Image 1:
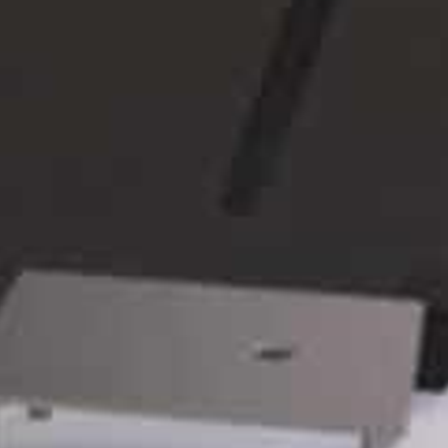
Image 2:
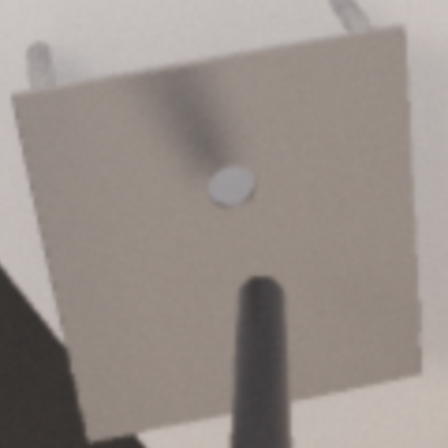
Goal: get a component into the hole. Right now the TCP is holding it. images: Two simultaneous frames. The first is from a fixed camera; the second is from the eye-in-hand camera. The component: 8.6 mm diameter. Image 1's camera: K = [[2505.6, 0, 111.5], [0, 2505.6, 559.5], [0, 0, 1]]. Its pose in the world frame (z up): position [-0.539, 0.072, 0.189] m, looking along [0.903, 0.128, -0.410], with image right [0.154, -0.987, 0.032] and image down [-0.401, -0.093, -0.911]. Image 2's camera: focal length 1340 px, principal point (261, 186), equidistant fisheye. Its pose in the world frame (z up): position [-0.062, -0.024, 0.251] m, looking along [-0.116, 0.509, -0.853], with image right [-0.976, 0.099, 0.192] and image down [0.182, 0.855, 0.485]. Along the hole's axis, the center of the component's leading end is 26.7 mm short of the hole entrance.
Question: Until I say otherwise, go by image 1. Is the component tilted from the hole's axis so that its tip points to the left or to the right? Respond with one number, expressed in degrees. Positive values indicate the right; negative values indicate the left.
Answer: -16
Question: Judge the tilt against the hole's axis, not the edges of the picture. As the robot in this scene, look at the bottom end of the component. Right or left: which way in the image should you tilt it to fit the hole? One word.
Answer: right
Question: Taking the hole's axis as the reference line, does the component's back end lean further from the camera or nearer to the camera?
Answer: Further
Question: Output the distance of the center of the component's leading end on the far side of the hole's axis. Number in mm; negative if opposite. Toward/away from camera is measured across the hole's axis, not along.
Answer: +1.0
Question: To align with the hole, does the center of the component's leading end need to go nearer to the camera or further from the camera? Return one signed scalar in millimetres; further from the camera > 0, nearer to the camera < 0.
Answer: -1.0
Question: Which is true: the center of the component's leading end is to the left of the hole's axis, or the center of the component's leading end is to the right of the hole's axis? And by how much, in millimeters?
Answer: Left, 7.8 mm
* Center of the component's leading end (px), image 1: (239, 212)
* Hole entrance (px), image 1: (272, 351)
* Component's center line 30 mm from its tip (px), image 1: (292, 57)
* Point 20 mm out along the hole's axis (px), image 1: (278, 250)
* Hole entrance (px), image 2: (232, 187)
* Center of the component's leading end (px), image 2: (261, 298)
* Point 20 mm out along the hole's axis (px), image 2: (251, 242)
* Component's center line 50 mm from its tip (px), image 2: (261, 419)
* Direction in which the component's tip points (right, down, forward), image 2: [0.00, -0.27, 0.96]
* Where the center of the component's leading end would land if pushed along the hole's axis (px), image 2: (235, 222)
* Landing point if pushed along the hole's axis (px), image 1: (231, 347)
